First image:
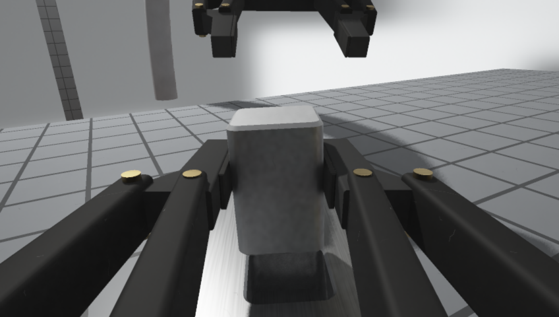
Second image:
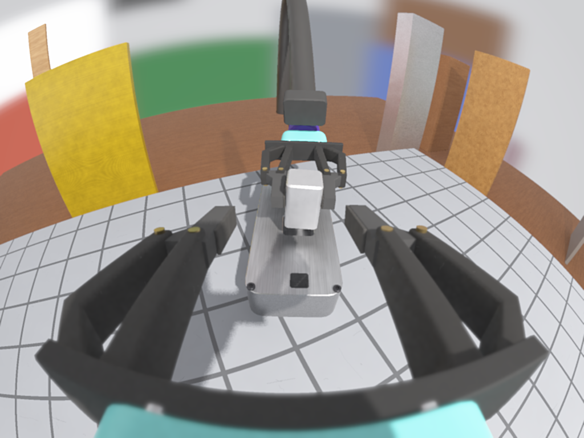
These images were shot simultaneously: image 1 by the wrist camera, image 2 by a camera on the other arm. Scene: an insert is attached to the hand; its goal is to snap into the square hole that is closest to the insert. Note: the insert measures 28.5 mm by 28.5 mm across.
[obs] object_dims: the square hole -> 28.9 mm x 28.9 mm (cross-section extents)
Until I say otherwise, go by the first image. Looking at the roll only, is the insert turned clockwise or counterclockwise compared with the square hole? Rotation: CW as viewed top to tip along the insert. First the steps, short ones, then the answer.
Across its tip, its midline runs from (245, 234) to (317, 230)
Matched to the square hole, that would run from (245, 234) to (316, 229)
So it's rolled about 2° clockwise
Final answer: clockwise
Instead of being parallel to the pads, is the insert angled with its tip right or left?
right
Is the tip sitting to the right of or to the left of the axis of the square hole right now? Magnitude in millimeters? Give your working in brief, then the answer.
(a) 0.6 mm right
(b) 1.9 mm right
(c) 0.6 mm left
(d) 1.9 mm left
Tip at (281, 232), square hole at (287, 270)
Gap along the axis ≈ 12.1 mm
Pushed straight in, it lands at (282, 260)
Its miss has a component of 5.2 px left
Scale that way ≈ 2.72 px/mm
Offset = 5.2 / 2.72 = 1.9 mm
Final answer: d
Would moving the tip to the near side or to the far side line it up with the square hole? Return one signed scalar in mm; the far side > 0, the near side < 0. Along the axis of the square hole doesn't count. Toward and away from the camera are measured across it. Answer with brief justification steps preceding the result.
The first image: tip at (281, 232), square hole at (287, 270)
The second image: tip at (300, 218), square hole at (298, 224)
Let g be the gap along the axis, d the offset away from the first image's camera, and s the offset to the right in the first image
s ≈ -1.9 mm
In the first image it looks 13.2 mm out along the axis: 0.79 g + 0.62 d + 0.01 s = 13.2
In the second image it looks 5.2 mm out along the axis: 0.76 g - 0.66 d - 0.01 s = 5.2
Solving: g = 12.0 mm, d = 6.0 mm
Final answer: -6.0
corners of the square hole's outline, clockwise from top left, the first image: (249, 249), (321, 244), (336, 297), (245, 303)
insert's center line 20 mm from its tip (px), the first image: (278, 181)
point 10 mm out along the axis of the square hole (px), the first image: (287, 246)
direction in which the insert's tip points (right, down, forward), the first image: [0.05, 0.94, 0.33]
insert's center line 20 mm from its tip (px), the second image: (302, 201)
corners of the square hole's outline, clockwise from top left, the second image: (283, 214), (312, 215), (314, 235), (282, 234)
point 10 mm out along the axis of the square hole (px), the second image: (298, 216)
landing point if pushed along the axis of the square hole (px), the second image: (300, 228)
